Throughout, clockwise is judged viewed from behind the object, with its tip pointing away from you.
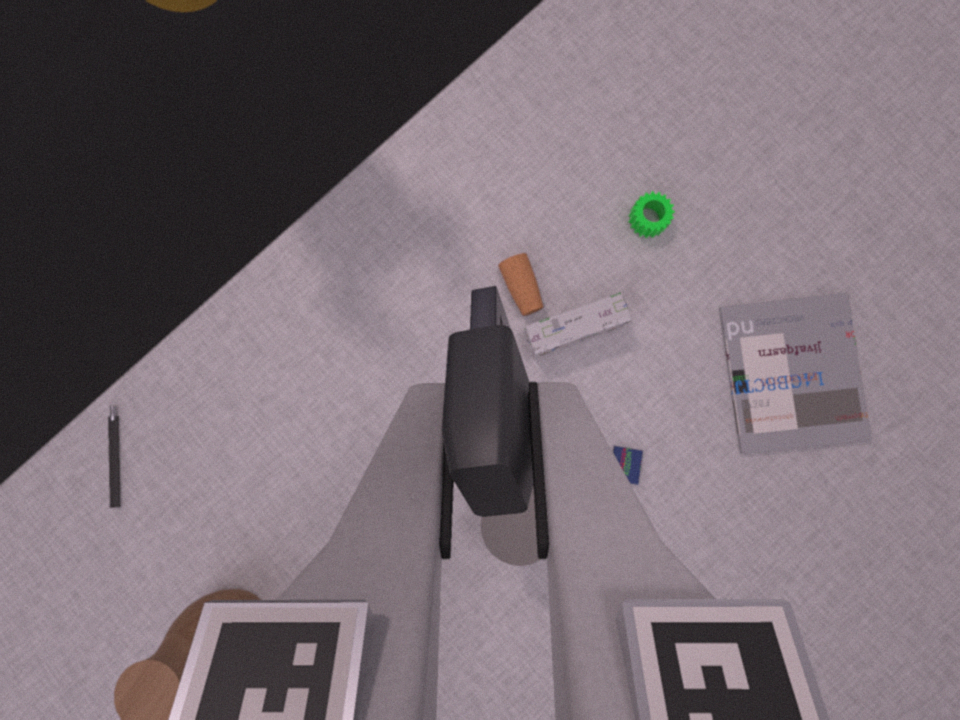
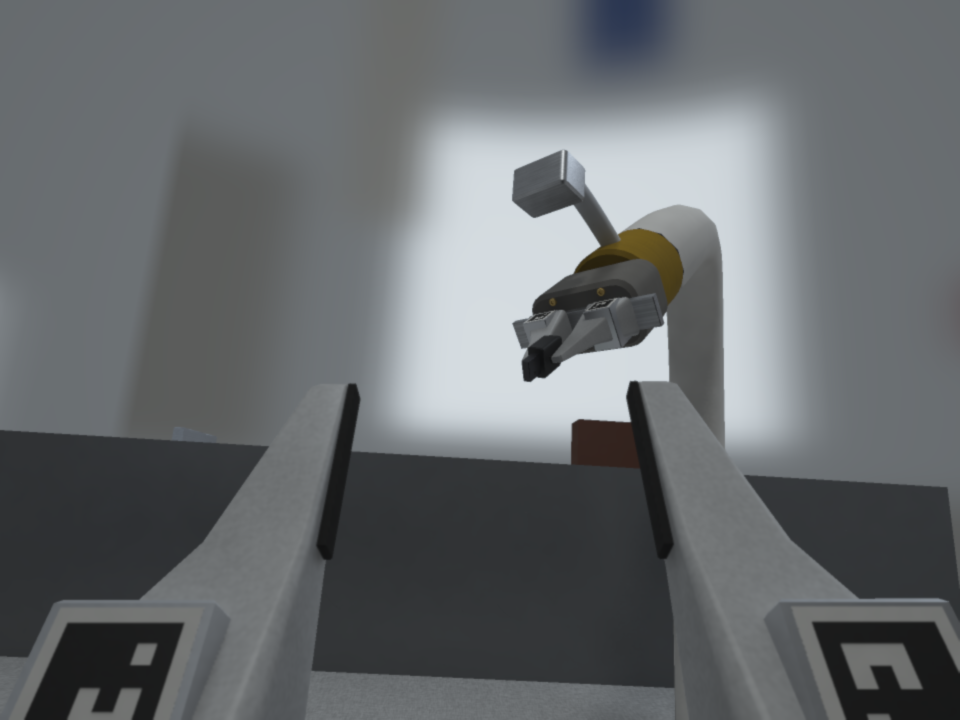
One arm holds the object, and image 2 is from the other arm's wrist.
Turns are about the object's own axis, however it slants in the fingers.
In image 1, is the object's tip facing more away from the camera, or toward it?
away

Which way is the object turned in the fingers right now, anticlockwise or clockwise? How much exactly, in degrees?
anticlockwise, 14°
